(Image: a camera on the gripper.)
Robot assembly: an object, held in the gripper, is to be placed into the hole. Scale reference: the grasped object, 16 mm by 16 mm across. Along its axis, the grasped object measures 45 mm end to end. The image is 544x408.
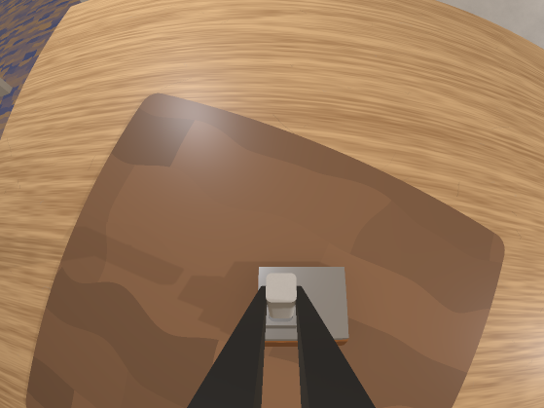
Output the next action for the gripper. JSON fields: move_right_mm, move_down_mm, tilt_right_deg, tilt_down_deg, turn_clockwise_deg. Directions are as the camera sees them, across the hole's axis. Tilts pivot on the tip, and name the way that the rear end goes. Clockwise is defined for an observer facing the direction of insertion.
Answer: {"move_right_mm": -0.3, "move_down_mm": 0.0, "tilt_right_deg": 0, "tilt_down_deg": 0, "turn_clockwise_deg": 0}

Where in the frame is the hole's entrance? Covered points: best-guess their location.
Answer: (280, 309)

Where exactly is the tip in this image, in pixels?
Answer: (281, 306)

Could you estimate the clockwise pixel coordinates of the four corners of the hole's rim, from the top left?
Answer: (269, 298), (292, 298), (292, 321), (268, 321)

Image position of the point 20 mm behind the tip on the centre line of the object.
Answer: (281, 299)

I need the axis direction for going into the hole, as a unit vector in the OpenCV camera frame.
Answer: [0.00, 0.37, 0.93]

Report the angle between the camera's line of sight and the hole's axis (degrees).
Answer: 12

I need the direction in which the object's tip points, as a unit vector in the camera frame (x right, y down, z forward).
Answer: [0.00, 0.37, 0.93]

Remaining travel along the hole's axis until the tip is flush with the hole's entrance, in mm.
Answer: Can't tell exactly when looking along the axis: about 0 to 17 mm. A look from the side would settle it.

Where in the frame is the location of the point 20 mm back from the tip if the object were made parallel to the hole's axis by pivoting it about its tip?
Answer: (281, 299)

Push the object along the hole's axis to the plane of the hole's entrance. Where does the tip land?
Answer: (281, 310)

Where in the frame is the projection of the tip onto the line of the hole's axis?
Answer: (280, 306)

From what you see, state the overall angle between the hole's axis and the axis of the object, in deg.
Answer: 0
